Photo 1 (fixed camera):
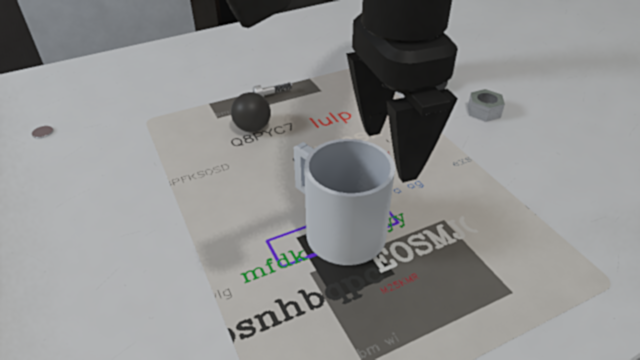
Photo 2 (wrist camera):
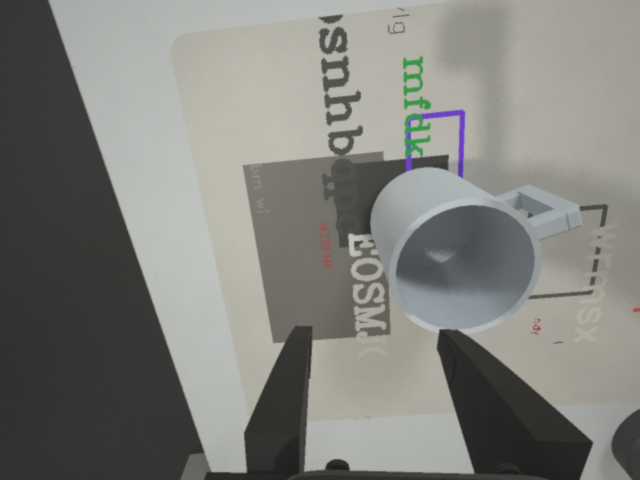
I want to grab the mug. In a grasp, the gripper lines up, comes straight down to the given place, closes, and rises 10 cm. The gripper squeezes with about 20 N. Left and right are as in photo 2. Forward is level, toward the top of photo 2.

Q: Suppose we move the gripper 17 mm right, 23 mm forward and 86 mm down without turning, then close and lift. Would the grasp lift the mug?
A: Yes

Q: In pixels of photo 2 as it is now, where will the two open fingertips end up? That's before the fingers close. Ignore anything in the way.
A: [347, 216] and [430, 217]

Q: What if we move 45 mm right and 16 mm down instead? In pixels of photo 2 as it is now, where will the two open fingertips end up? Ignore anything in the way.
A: [418, 314] and [533, 317]

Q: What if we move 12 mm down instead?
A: [313, 318] and [429, 321]

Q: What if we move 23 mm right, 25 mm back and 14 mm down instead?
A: [365, 365] and [475, 367]

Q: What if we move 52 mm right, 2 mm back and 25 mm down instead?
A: [429, 308] and [538, 310]
